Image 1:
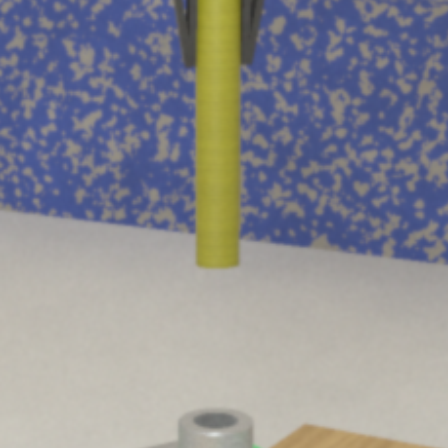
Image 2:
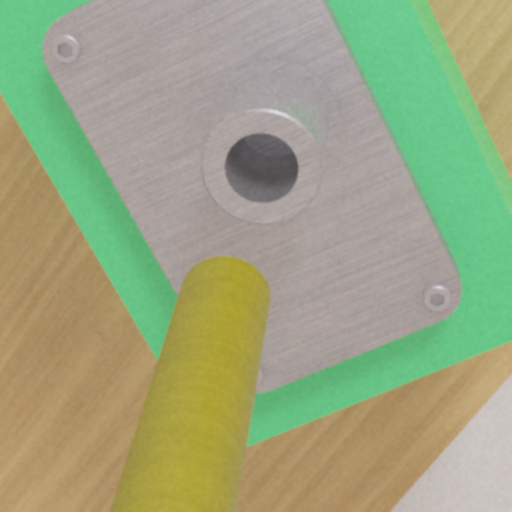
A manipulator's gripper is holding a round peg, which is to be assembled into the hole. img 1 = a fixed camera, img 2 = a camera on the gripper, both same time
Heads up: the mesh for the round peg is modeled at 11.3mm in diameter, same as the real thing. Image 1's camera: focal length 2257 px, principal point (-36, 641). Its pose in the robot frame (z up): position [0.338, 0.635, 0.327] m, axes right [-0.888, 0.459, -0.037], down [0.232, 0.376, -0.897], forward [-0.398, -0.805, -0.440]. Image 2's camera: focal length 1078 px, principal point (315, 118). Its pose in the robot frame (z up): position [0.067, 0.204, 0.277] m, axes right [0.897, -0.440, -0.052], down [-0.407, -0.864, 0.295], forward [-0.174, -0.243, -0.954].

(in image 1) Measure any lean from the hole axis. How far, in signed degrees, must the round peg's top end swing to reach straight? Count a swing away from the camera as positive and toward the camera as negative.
-5°

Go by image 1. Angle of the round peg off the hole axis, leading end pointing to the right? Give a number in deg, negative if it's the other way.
1

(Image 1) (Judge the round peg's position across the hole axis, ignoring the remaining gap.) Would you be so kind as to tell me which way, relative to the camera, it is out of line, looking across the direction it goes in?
Away from the camera

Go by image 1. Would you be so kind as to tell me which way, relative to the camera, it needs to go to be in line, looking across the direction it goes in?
Toward the camera
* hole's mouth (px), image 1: (215, 420)
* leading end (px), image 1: (218, 264)
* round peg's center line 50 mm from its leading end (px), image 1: (218, 67)
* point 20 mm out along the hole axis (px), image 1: (216, 349)
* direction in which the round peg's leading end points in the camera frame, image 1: [0.04, 0.93, 0.36]
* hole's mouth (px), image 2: (261, 168)
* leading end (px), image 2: (225, 295)
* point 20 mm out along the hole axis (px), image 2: (247, 215)
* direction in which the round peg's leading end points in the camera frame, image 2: [0.05, -0.37, 0.93]
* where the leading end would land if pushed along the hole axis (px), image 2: (260, 177)
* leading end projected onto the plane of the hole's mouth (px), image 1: (216, 418)

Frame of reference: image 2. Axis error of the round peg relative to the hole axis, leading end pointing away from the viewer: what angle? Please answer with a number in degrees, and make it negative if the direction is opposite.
-5
